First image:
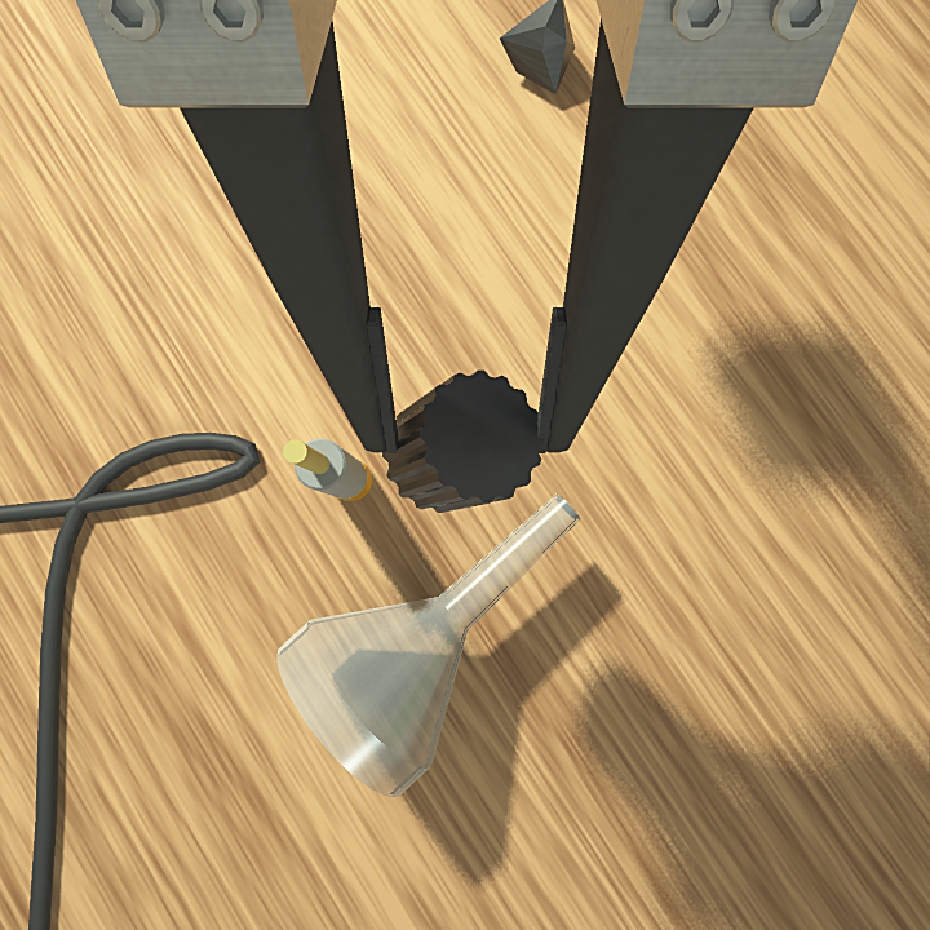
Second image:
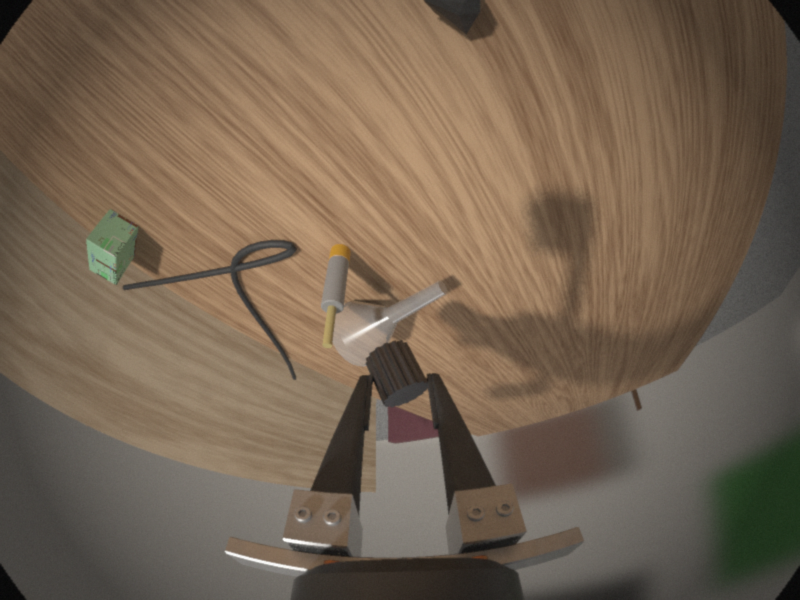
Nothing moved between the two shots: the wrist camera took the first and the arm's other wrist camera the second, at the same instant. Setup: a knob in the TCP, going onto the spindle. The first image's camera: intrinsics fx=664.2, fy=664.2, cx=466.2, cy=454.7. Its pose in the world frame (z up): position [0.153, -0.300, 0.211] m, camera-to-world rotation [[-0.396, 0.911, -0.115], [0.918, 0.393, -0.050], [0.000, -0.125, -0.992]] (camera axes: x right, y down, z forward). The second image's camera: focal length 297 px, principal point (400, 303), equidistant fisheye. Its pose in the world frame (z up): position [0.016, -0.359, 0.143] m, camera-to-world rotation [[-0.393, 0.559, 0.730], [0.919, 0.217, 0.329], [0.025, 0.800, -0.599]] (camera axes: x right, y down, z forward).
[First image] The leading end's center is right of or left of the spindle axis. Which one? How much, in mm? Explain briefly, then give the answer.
Leading end at (438, 455), spindle at (294, 451)
Gap along the axis ≈ 4.6 mm
Pushed straight on, it lands at (438, 458)
Its miss has a component of 144.2 px right
Scale that way ≈ 4.69 px/mm
Offset = 144.2 / 4.69 = 30.7 mm
=> 30.7 mm right
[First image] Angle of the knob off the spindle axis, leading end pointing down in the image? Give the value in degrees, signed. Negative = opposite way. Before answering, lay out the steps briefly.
Leading end at (438, 455)
20 mm back along its center line: (475, 439)
If it were straight, that would be at (433, 441)
The difference has a component of 3.4 px up in the image
At about 5.57 px/mm, that's 3.4 / 5.57 = 0.6 mm
Its rear end leans asin(0.6 / 20) = 2° that way, so its leading end points down in the image
=> 2
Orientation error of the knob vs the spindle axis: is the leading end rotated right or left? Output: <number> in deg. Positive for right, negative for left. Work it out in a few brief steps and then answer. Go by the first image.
Leading end at (438, 455)
20 mm back along its center line: (475, 439)
If it were straight, that would be at (433, 441)
The difference has a component of 42.6 px right
At about 5.63 px/mm, that's 42.6 / 5.63 = 7.6 mm
Its rear end leans asin(7.6 / 20) = 22° that way, so its leading end points left
=> -22
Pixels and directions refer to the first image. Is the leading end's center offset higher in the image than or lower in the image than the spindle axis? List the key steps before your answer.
Leading end at (438, 455), spindle at (294, 451)
Gap along the axis ≈ 4.6 mm
Pushed straight on, it lands at (438, 458)
Its miss has a component of 6.9 px down in the image
Scale that way ≈ 4.65 px/mm
Offset = 6.9 / 4.65 = 1.5 mm
=> Lower
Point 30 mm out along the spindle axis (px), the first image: (249, 428)
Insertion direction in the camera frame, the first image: [0.00, 0.13, 0.99]
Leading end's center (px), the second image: (387, 354)
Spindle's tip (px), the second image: (327, 345)
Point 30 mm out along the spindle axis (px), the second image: (321, 401)
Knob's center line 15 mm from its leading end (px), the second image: (399, 379)
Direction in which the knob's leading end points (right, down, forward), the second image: [-0.40, -0.71, 0.57]
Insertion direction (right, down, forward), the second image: [-0.03, -0.80, 0.60]
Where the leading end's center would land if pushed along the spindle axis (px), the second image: (387, 346)
